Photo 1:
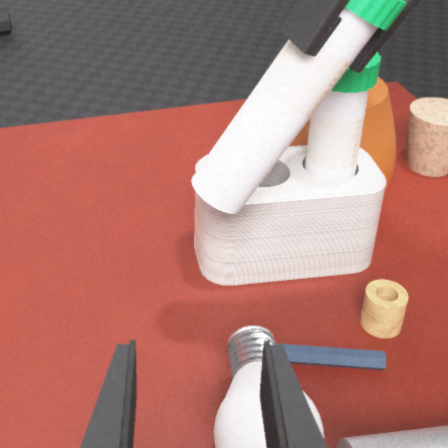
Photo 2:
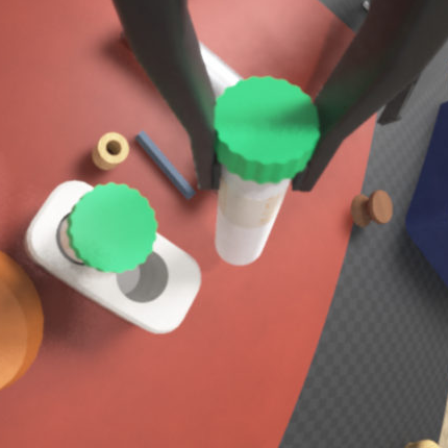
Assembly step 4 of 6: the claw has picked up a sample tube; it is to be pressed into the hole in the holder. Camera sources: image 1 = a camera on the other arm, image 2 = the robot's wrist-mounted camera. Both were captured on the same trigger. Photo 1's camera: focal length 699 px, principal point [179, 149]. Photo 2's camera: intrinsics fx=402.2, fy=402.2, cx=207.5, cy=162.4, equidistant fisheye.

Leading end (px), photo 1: [214, 195]
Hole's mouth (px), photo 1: [261, 171]
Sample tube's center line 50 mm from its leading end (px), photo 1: [295, 84]
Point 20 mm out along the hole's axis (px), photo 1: [265, 129]
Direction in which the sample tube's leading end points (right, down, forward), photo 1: [-0.51, 0.76, 0.39]
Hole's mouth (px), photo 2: [142, 275]
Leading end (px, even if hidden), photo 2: [239, 243]
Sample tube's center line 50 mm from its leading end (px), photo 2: [250, 192]
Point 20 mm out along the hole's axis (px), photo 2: [159, 277]
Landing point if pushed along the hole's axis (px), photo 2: [224, 244]
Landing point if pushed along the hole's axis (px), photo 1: [213, 224]
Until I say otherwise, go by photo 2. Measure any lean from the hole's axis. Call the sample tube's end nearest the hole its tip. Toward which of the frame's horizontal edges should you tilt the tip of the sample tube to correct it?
Toward the top edge
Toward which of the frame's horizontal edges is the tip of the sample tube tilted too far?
Toward the bottom edge
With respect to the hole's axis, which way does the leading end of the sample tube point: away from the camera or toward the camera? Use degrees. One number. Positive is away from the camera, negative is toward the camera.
27
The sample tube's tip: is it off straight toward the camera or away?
Away, by 27°.
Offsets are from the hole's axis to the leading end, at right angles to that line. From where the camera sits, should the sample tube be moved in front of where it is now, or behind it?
in front
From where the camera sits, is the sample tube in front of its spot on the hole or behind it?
behind
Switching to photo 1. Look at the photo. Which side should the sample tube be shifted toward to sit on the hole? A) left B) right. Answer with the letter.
B
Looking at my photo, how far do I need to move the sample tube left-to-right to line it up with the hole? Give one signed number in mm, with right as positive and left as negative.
+17.4 mm
